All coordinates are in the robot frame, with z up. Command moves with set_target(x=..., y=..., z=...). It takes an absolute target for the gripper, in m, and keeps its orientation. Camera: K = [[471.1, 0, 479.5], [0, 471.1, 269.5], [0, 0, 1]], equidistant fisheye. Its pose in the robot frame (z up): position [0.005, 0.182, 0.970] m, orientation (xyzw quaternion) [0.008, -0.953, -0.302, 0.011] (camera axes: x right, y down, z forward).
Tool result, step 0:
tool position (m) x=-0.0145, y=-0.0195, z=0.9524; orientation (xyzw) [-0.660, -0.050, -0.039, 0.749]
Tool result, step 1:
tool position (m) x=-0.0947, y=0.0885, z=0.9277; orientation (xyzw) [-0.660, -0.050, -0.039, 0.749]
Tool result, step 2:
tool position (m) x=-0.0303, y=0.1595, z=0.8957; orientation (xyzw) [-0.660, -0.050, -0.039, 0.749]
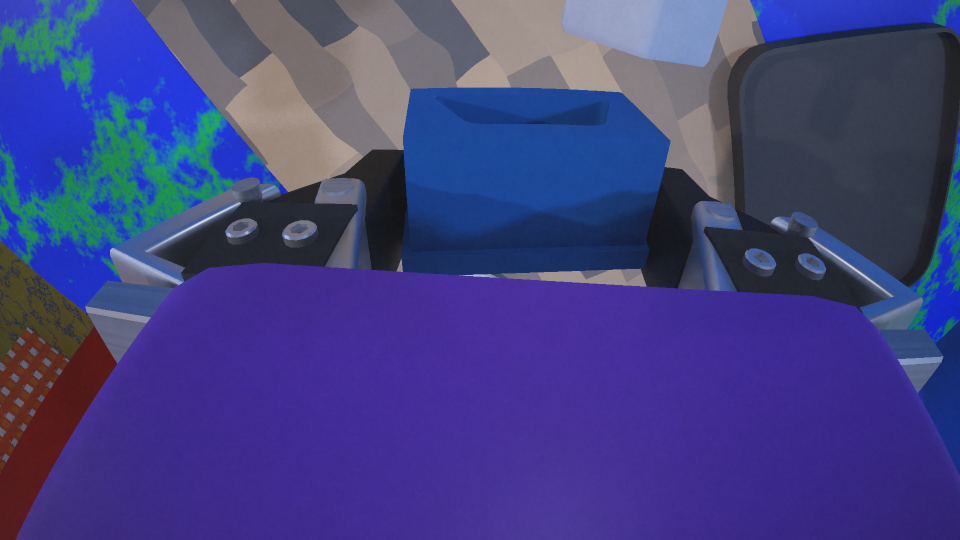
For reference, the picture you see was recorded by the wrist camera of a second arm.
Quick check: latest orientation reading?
[-0.660, -0.050, -0.039, 0.749]
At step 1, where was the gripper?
x=-0.0947, y=0.0885, z=0.9277
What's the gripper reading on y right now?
0.1595
